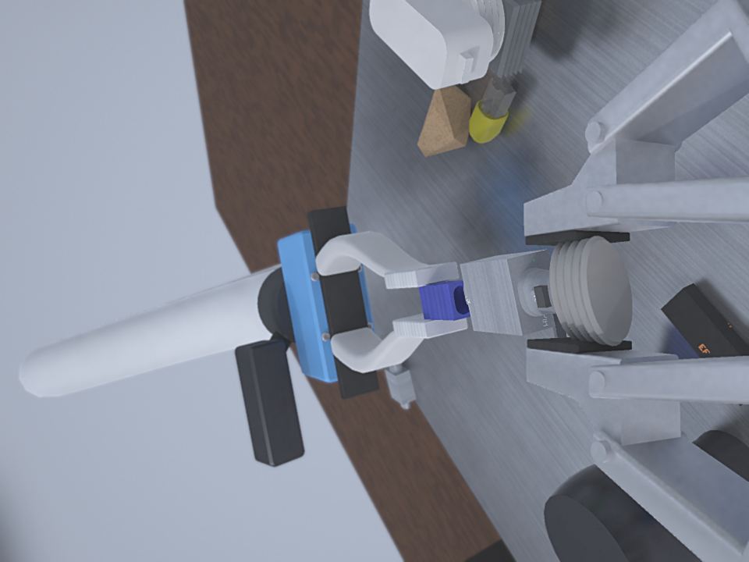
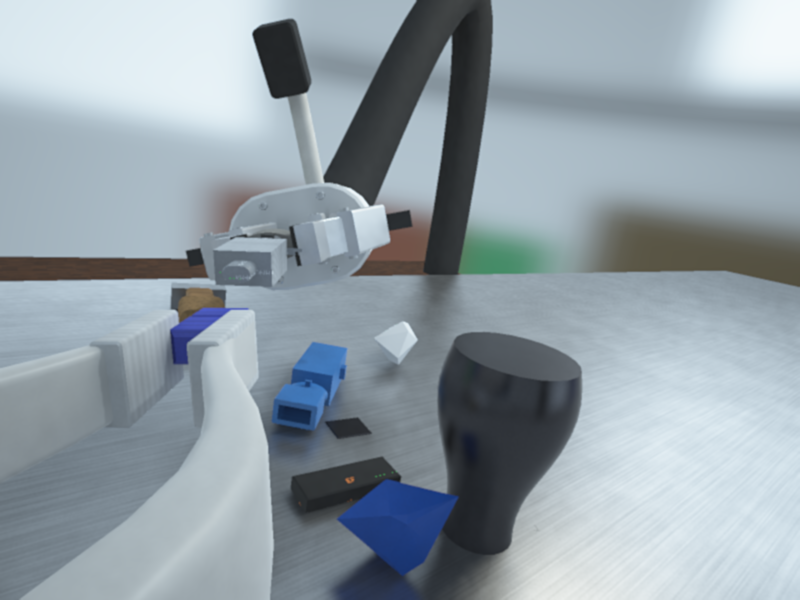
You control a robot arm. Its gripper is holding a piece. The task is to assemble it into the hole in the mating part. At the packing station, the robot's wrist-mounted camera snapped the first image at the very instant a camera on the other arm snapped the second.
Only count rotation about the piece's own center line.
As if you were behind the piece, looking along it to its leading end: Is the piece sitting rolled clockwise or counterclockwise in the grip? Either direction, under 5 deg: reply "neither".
counterclockwise

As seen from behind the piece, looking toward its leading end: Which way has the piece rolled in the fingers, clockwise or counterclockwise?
counterclockwise

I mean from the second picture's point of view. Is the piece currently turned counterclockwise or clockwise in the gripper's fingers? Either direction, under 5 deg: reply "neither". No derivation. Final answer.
clockwise
